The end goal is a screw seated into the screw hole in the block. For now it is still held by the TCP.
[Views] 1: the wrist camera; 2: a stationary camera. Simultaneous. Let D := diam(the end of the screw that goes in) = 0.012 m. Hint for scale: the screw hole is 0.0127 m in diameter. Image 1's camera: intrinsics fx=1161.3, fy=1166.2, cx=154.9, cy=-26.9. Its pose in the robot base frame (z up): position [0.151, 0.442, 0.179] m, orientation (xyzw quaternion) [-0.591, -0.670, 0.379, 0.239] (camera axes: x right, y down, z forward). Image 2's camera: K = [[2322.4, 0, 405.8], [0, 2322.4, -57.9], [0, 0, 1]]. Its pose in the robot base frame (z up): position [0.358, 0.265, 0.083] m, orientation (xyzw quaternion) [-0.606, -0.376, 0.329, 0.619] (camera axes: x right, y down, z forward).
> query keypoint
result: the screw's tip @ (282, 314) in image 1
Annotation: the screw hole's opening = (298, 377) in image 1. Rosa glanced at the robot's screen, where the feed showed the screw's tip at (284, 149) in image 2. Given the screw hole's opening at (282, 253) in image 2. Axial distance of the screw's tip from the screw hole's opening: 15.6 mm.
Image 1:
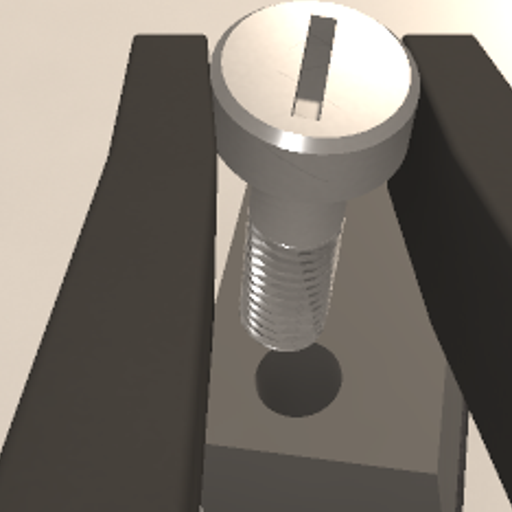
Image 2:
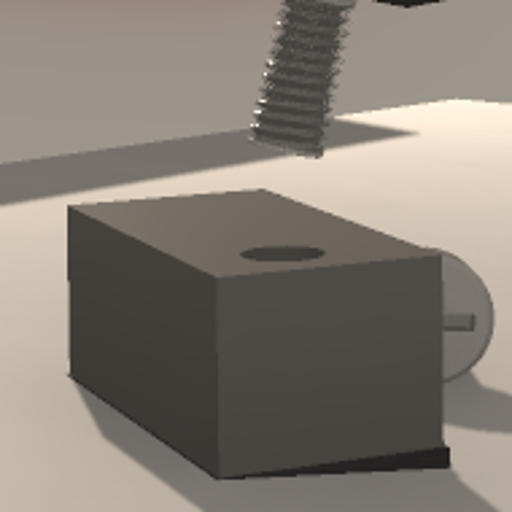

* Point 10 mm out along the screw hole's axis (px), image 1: (288, 334)
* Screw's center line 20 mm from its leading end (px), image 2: (313, 17)
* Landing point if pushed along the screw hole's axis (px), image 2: (286, 254)
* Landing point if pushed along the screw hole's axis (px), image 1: (298, 382)
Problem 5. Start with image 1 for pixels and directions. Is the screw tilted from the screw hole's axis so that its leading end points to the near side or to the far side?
Far side
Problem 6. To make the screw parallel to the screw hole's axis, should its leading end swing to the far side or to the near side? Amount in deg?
Near side, 7°
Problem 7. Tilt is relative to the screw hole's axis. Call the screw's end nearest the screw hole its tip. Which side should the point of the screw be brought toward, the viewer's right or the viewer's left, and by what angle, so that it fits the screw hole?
The viewer's right, 11°
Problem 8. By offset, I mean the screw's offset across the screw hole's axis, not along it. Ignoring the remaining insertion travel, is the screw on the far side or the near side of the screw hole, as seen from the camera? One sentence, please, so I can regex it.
It is on the near side.
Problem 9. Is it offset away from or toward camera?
Toward
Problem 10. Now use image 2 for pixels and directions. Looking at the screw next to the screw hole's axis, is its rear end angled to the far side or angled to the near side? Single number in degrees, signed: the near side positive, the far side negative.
-3
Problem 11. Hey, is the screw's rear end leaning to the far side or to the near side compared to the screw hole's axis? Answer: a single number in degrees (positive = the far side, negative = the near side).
3
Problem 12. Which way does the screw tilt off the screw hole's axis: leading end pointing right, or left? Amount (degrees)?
Left, 13°
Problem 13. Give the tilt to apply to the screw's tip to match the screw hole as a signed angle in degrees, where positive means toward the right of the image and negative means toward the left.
+13°
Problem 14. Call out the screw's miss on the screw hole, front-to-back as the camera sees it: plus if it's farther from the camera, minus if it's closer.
-0.7 mm
